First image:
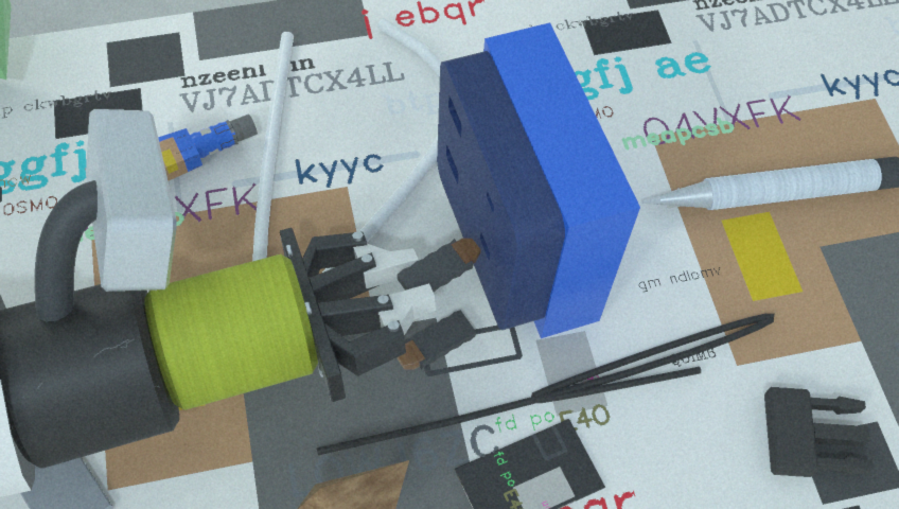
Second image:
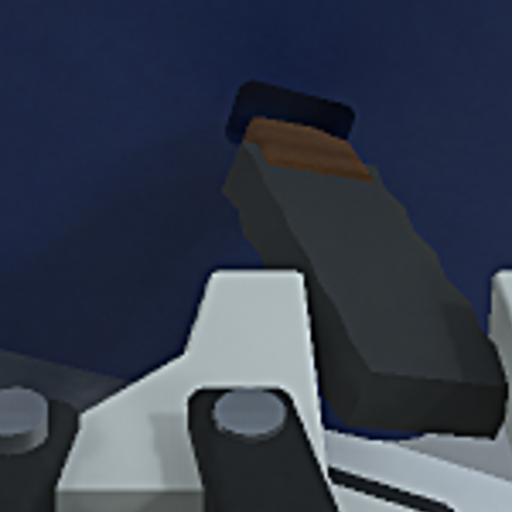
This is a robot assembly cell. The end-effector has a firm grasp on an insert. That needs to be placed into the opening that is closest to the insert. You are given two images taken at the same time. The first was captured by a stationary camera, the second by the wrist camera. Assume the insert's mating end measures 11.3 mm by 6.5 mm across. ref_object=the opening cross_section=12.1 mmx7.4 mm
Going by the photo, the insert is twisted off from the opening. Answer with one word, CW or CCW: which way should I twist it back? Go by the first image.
CCW
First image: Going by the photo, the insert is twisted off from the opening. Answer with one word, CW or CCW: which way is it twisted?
CW
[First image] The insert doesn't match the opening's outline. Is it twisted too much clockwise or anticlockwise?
clockwise
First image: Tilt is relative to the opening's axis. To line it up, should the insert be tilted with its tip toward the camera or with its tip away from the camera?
Tilt it 8° with its tip toward the camera.
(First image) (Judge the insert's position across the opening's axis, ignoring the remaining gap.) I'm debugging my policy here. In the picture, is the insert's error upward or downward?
Upward
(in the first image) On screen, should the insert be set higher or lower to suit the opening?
lower
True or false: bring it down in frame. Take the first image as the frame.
True
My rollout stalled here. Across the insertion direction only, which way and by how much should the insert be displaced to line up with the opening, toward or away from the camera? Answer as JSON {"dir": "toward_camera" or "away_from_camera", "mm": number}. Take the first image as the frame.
{"dir": "toward_camera", "mm": 0.8}
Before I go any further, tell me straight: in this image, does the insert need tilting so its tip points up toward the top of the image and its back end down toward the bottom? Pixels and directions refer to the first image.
No
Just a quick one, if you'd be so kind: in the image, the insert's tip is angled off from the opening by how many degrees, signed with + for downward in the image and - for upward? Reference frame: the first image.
-15°
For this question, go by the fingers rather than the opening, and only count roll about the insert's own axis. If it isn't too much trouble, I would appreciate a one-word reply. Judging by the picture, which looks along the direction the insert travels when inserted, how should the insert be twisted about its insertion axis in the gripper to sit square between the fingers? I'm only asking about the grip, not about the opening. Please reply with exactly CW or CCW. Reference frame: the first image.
CCW
